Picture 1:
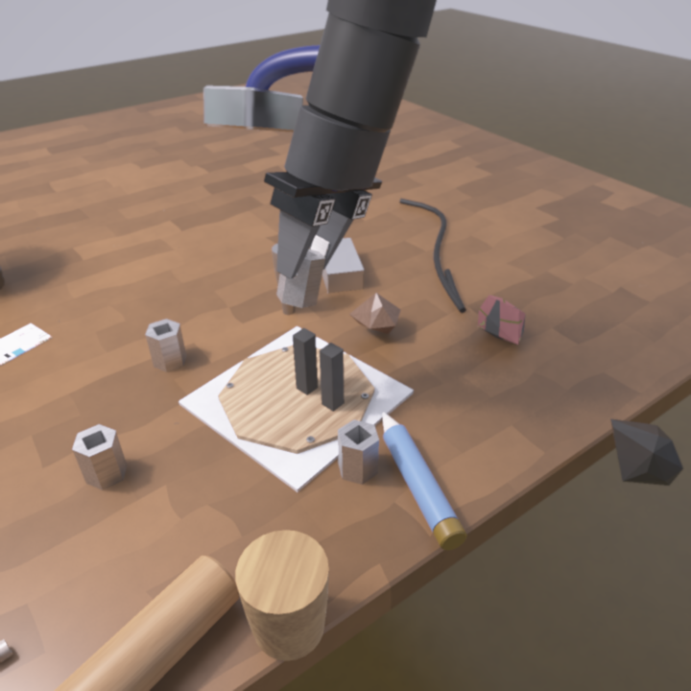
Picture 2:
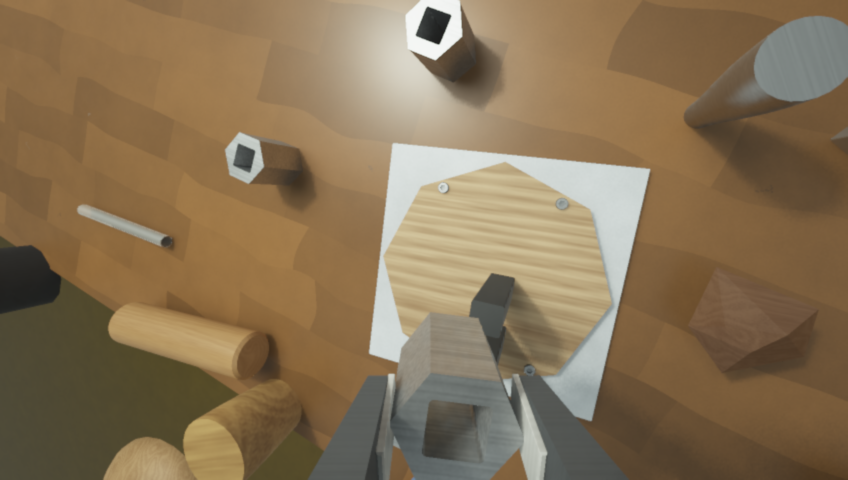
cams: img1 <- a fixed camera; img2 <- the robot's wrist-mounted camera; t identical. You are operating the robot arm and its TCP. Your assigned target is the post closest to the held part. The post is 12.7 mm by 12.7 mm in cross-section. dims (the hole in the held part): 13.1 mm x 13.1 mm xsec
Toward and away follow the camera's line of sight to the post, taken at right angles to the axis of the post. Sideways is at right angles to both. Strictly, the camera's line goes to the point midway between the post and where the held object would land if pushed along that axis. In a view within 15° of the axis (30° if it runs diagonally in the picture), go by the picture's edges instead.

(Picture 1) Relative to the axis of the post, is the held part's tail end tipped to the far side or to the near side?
far side
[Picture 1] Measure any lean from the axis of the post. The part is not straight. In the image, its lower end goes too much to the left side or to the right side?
left
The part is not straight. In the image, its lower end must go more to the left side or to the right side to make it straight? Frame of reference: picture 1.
right
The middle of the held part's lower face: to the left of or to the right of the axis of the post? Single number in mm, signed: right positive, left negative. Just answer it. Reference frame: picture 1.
-3.6
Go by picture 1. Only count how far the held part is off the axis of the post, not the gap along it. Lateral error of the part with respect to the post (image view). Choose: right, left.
Left
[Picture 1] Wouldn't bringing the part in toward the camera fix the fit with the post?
No
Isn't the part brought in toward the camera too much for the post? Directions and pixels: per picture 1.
Yes
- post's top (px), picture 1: (303, 334)
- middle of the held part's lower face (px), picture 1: (296, 300)
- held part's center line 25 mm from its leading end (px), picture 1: (302, 265)
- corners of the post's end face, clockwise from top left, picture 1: (291, 335), (303, 327), (316, 334), (304, 342)
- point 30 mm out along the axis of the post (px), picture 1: (301, 300)
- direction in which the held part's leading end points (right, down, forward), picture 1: [-0.20, 0.89, 0.40]
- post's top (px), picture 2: (485, 319)
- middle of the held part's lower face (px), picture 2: (448, 353)
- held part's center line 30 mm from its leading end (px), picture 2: (455, 421)
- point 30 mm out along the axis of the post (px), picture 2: (469, 351)
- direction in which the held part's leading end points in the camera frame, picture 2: [0.02, -0.16, 0.99]
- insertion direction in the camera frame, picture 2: [0.32, -0.12, 0.94]
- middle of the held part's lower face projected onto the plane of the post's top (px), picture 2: (470, 317)
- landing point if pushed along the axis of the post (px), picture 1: (299, 338)
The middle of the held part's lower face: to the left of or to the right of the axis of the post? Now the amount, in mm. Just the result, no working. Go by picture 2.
left, 5.2 mm
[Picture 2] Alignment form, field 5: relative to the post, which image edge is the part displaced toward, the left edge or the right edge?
Left edge
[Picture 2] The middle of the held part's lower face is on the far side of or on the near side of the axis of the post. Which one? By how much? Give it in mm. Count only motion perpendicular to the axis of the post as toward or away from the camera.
far side, 2.5 mm
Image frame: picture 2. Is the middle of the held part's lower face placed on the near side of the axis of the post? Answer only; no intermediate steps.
no
